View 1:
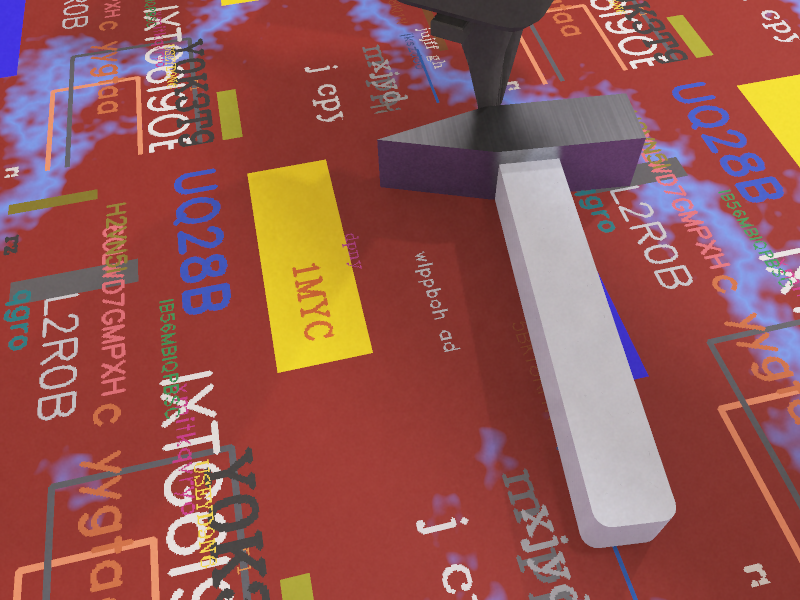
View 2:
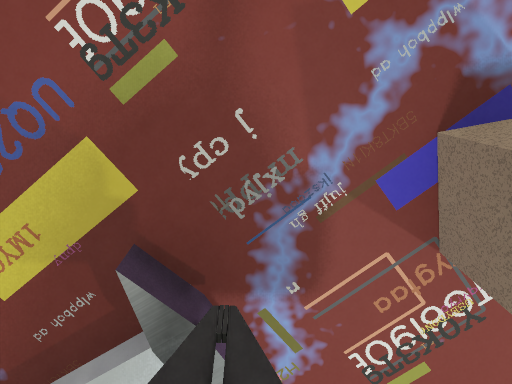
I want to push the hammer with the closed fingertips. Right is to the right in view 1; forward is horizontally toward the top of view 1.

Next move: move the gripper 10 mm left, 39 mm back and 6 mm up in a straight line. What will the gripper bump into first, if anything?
The hammer
